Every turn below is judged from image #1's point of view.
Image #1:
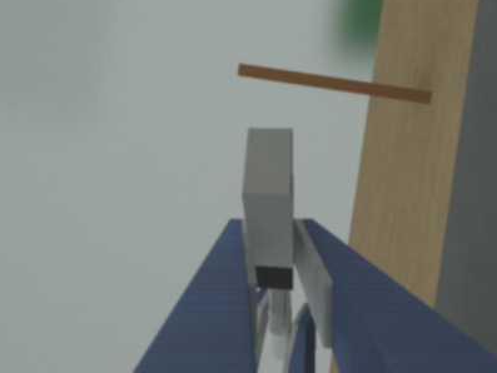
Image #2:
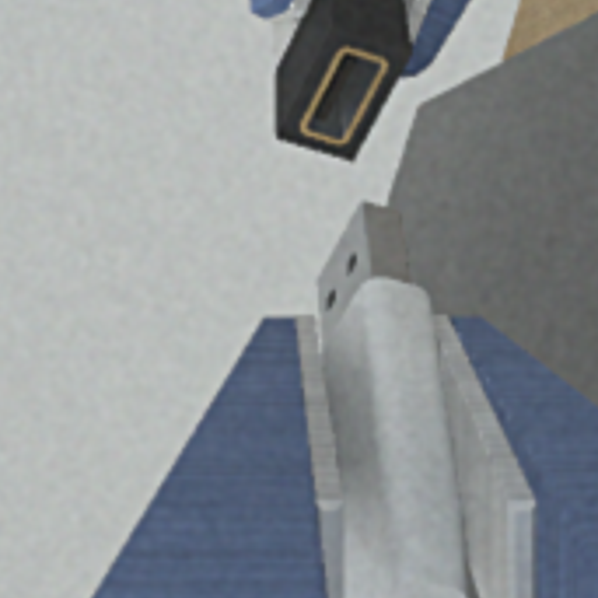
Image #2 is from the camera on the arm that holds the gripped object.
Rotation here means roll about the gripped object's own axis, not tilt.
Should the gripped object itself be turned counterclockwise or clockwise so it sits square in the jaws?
clockwise
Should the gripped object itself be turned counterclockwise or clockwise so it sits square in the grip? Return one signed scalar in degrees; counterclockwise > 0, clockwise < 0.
-21
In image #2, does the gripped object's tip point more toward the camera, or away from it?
away
